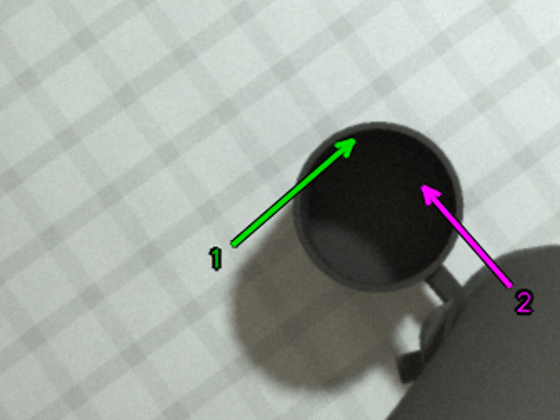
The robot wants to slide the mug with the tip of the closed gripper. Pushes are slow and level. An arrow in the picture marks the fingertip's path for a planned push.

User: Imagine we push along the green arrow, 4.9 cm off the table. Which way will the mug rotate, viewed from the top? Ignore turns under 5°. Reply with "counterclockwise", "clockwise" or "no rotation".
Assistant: clockwise
